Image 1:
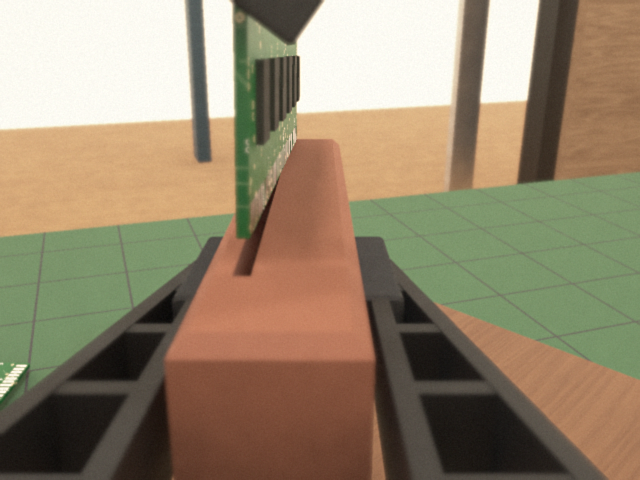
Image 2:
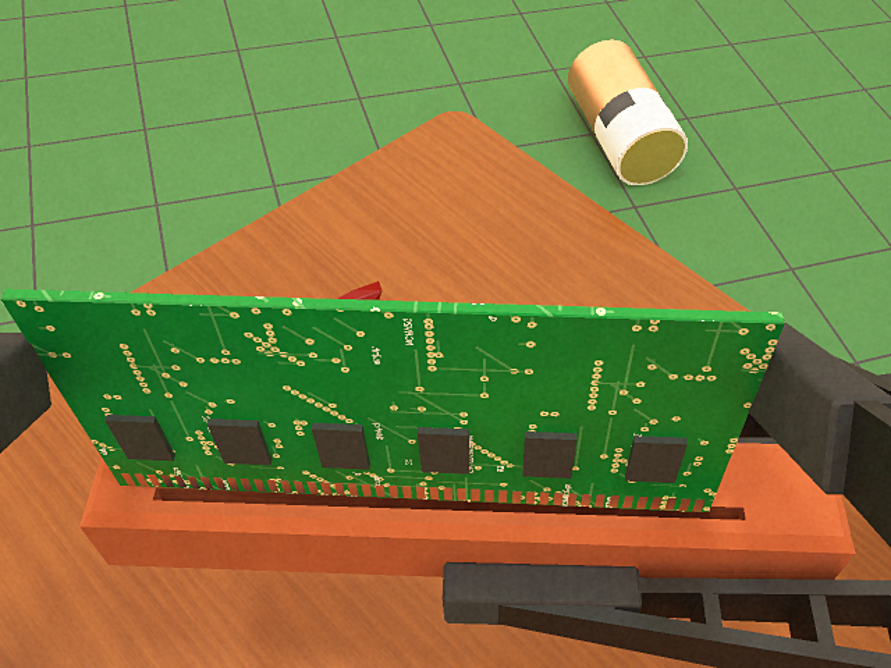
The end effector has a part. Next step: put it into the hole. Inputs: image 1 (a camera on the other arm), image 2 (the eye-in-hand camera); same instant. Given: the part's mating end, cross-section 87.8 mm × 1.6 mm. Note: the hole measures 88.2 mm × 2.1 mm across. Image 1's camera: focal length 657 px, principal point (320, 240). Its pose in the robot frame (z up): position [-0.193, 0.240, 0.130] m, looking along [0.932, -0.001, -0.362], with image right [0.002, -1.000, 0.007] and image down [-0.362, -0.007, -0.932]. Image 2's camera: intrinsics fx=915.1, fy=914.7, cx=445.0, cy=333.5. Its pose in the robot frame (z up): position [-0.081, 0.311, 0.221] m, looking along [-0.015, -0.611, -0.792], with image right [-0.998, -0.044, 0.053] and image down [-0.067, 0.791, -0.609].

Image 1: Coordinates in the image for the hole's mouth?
(271, 185)
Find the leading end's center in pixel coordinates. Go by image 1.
(277, 172)
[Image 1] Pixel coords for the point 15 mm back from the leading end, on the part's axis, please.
(277, 86)
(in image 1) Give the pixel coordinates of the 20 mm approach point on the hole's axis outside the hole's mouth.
(268, 65)
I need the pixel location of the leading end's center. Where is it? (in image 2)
(407, 494)
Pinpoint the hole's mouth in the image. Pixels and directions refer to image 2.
(445, 503)
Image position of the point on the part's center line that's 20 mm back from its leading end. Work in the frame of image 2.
(397, 421)
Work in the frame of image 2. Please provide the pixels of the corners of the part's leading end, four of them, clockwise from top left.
(136, 477), (692, 502), (693, 512), (133, 486)
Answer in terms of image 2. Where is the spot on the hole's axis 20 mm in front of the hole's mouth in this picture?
(443, 434)
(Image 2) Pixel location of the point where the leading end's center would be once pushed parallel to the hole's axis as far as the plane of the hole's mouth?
(408, 498)
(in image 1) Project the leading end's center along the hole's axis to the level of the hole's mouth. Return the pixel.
(277, 178)
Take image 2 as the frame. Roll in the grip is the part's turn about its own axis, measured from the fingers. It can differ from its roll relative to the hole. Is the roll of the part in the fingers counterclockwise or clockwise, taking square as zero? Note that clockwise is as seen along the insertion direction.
clockwise
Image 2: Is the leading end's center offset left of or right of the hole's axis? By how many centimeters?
left, 0.56 cm
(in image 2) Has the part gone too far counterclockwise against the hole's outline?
No
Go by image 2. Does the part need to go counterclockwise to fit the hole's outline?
Yes
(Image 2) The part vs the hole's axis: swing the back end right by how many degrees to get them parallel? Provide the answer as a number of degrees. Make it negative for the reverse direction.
1
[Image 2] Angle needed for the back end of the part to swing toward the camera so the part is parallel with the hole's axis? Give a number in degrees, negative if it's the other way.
1
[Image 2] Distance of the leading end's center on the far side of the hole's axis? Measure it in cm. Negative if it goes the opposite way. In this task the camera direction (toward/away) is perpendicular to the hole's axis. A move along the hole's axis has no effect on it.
0.14
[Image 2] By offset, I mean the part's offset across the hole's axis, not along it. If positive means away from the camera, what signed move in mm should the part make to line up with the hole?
-1.4 mm
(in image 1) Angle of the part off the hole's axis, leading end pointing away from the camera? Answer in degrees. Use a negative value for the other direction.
-1
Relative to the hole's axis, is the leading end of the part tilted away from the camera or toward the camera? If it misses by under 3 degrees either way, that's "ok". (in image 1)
ok
